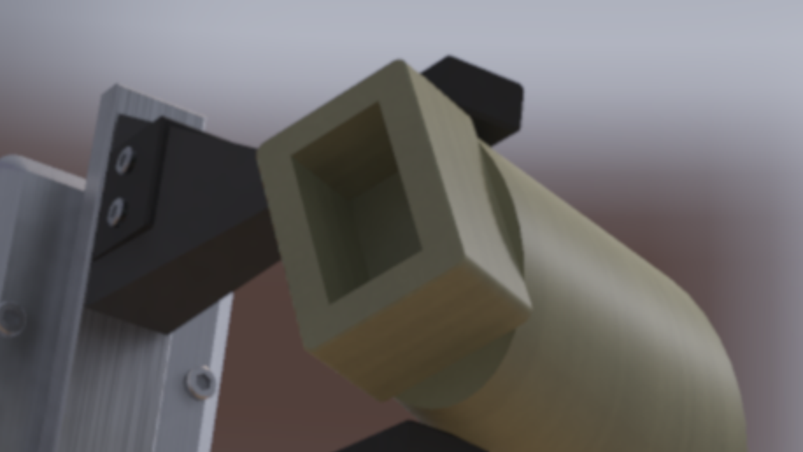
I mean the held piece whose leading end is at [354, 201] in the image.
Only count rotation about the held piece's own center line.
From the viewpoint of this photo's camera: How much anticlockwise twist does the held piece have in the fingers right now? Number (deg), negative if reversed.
23
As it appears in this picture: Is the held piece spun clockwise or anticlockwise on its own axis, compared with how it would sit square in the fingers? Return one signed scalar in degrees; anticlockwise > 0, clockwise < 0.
23
